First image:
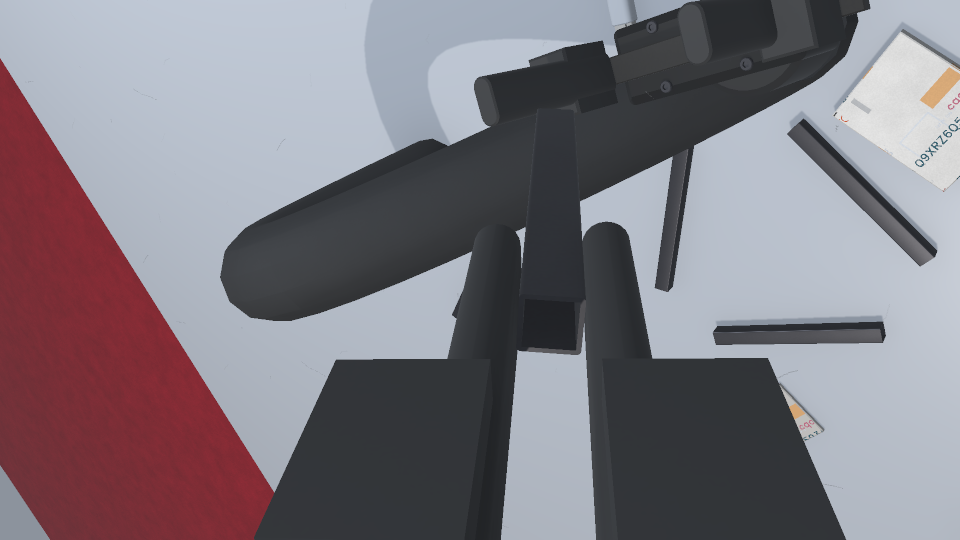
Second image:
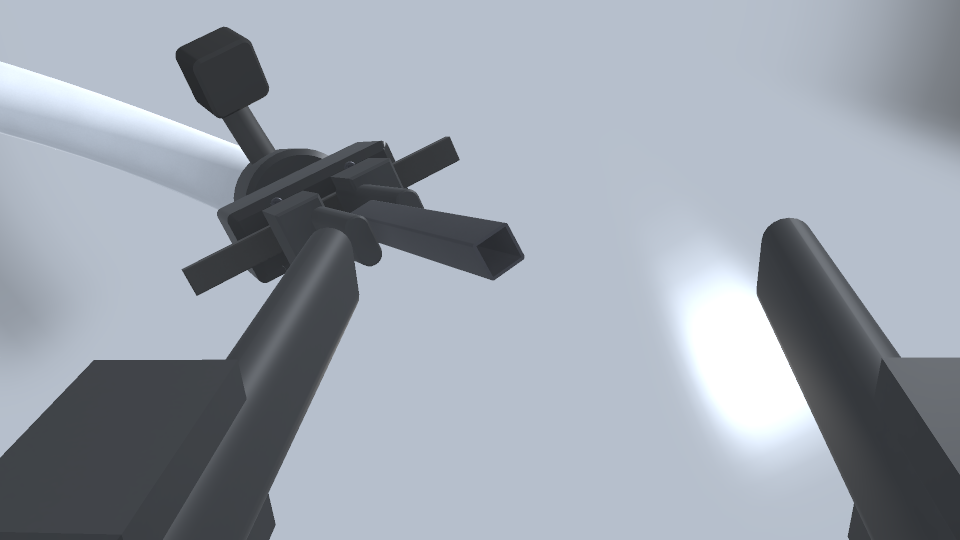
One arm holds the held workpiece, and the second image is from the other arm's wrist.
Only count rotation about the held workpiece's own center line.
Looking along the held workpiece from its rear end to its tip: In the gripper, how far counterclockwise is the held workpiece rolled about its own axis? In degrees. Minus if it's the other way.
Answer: -5
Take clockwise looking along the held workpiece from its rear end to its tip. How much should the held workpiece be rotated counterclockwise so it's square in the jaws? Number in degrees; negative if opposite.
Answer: 5
